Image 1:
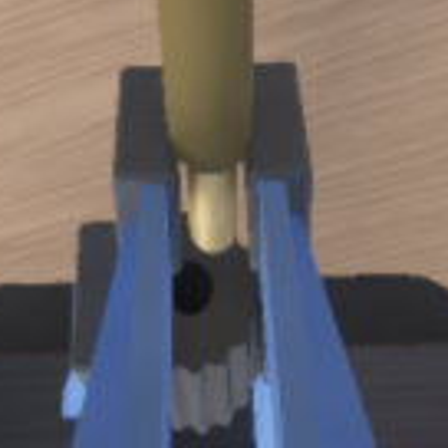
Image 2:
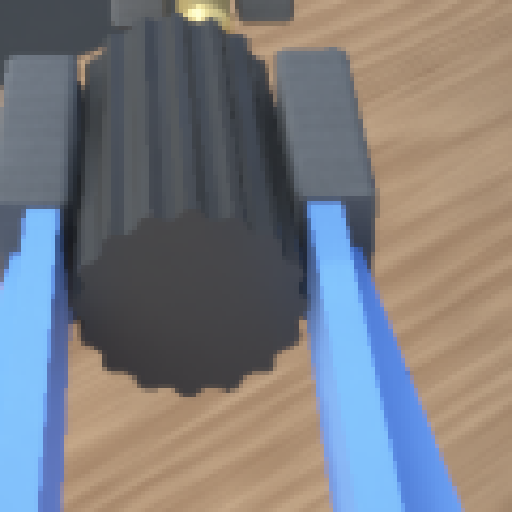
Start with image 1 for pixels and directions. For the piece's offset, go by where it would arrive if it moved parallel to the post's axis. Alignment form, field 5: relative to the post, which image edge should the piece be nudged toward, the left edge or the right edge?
Right edge

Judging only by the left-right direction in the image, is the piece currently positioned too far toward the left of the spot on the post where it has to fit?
Yes

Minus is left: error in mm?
-3.7 mm

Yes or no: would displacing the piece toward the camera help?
No

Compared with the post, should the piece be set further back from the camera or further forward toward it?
Further back

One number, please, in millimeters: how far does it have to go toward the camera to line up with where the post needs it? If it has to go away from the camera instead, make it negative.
-2.2 mm
